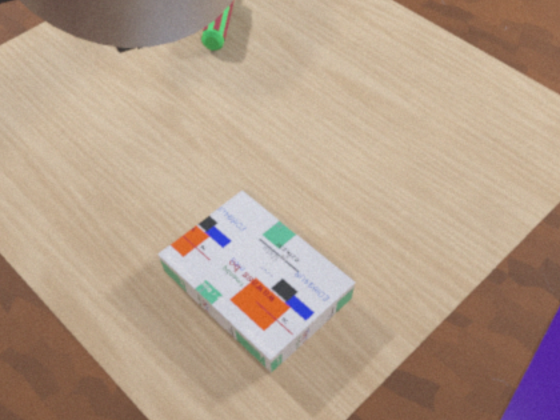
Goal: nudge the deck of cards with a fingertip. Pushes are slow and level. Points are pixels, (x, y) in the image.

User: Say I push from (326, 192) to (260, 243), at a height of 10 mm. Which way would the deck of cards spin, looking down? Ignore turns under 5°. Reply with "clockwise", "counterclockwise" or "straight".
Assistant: counterclockwise
